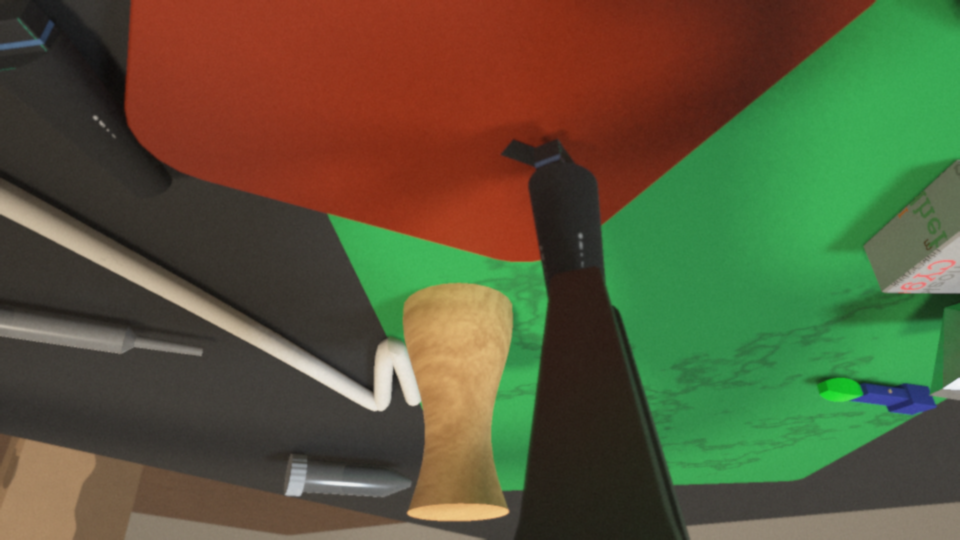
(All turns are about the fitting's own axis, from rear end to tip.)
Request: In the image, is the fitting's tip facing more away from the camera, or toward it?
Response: Away
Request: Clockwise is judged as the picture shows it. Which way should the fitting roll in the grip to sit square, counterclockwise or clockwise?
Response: Clockwise
